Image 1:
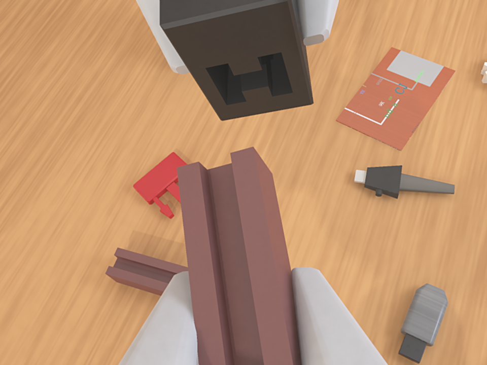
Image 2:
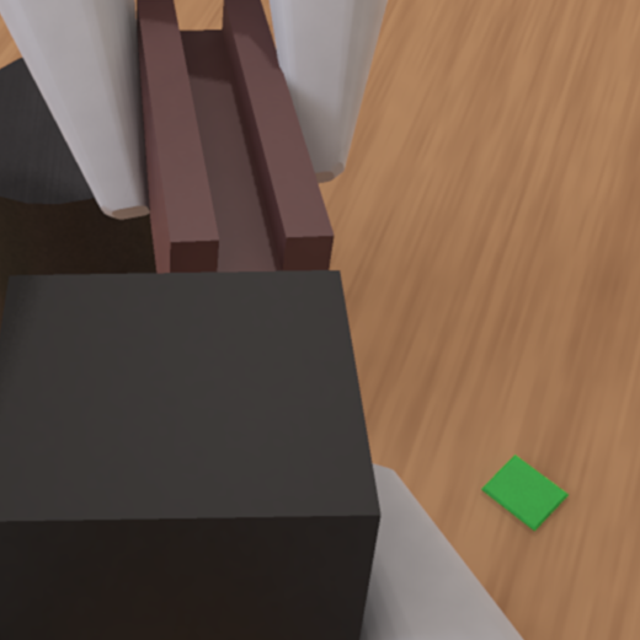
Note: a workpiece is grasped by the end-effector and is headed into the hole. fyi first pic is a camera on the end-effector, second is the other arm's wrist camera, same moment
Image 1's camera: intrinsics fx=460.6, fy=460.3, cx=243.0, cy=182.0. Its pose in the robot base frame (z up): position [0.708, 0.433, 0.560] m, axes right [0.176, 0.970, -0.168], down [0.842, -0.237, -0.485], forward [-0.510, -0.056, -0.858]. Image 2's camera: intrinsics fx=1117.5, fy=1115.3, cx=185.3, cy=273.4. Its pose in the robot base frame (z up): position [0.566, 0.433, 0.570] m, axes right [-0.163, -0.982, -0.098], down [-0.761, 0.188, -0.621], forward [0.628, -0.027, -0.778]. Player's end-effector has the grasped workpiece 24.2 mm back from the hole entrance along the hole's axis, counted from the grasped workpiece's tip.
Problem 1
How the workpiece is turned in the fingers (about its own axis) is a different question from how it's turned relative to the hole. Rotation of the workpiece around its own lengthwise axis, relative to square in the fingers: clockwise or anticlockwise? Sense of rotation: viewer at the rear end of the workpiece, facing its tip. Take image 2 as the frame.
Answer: Anticlockwise

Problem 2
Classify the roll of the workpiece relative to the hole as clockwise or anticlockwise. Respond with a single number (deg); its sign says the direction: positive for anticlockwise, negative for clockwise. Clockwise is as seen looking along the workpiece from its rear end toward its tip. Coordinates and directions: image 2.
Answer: 3

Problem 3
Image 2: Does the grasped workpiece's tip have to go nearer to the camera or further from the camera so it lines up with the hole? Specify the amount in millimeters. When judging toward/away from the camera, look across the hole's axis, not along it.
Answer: Nearer, 0.4 mm

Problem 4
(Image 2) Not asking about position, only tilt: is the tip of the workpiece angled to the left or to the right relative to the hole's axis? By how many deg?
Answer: Right, 5°

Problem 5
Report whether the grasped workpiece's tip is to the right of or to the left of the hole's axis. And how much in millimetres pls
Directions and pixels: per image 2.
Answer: Right, 8.1 mm

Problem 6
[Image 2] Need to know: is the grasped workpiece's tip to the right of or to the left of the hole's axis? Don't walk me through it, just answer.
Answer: Right

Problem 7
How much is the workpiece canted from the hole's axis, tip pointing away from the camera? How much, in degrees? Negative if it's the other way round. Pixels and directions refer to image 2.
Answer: 0

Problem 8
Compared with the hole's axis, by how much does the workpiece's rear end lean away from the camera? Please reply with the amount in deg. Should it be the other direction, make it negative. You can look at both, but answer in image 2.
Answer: 0

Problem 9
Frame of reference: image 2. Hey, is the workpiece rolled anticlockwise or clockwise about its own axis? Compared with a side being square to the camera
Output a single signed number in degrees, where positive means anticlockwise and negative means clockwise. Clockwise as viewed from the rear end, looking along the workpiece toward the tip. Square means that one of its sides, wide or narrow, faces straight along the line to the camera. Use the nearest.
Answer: 12
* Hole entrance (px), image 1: (251, 81)
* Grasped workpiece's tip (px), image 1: (227, 170)
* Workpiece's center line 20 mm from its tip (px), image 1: (239, 248)
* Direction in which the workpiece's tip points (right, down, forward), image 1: [-0.15, -0.92, 0.36]
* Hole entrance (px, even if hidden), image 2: (181, 460)
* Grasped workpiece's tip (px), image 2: (247, 299)
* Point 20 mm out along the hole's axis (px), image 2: (180, 324)
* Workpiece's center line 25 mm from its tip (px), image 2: (221, 175)
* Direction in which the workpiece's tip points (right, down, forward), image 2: [0.10, 0.66, -0.75]
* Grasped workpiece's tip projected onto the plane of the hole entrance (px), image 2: (259, 460)
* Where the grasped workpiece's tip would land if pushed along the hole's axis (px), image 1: (222, 87)

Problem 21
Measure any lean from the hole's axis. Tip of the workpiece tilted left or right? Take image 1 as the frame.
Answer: Left

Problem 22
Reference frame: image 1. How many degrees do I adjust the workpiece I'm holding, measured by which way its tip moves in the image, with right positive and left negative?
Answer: 5°

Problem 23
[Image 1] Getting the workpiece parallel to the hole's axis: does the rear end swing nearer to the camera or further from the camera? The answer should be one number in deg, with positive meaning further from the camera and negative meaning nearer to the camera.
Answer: 1
